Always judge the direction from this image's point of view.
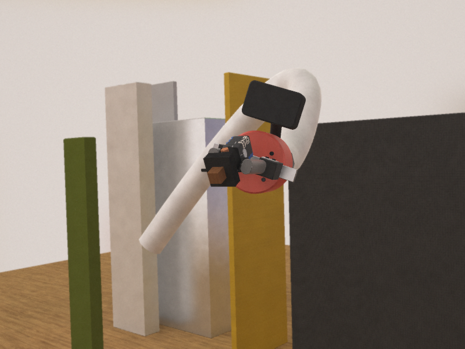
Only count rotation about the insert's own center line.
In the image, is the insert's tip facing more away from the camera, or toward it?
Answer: Toward
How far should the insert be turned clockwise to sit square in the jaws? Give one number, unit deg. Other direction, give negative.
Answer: 21
